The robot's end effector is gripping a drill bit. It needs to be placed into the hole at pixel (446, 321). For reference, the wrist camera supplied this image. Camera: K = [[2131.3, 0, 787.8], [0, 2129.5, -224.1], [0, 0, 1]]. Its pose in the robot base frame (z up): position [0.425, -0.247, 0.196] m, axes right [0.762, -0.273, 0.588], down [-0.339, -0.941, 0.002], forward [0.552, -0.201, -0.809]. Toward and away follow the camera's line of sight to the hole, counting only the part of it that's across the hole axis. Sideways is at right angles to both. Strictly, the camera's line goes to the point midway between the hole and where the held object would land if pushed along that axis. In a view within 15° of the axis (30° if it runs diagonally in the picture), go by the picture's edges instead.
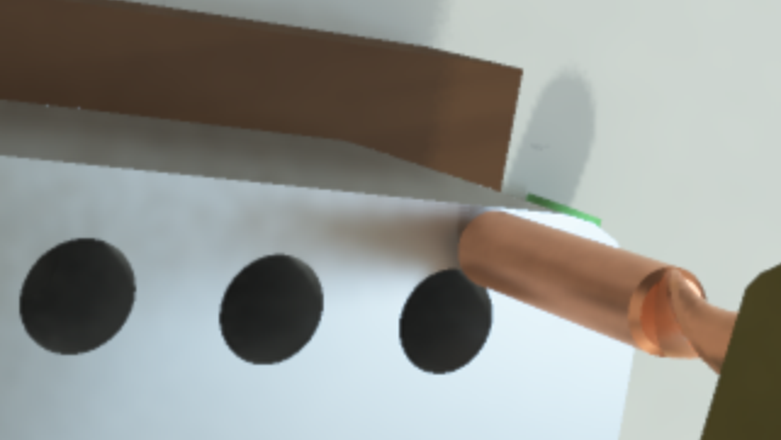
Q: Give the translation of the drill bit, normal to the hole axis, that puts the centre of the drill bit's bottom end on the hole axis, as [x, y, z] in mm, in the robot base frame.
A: [-5.2, -3.9, 0.0]
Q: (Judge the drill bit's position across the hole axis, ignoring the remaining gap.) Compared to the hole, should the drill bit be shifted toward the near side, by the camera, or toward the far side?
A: Toward the near side, 1 mm.
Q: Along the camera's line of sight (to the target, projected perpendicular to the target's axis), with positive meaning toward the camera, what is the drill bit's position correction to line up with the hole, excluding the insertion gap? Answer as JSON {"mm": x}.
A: {"mm": 1}
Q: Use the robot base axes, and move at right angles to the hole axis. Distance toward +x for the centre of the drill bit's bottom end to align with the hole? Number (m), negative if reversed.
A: -0.005
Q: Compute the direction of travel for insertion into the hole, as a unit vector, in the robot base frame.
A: [0.00, 0.00, -1.00]
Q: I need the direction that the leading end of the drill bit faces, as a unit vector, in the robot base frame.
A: [0.06, -0.07, -1.00]
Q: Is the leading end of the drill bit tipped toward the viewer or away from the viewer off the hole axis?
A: Away
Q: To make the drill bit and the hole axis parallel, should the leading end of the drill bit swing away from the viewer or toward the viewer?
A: Toward
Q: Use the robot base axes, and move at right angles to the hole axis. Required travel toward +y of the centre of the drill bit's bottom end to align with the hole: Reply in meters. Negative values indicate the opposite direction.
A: -0.004
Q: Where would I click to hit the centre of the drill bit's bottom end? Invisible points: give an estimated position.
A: [490, 247]
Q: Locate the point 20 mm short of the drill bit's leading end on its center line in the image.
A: [602, 287]
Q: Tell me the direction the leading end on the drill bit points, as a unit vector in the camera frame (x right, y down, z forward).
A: [-0.52, 0.05, 0.85]
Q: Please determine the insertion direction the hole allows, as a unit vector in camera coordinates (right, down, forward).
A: [-0.59, 0.00, 0.81]
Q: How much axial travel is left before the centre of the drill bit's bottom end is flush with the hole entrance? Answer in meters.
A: 0.000 m
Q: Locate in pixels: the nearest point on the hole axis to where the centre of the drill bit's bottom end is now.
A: [449, 322]
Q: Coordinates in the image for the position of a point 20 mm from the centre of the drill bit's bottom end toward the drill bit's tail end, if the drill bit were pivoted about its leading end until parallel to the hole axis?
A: [623, 298]
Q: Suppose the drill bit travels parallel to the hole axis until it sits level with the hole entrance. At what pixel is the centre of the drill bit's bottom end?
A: [487, 246]
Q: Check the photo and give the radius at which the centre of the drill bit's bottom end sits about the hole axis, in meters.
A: 0.007
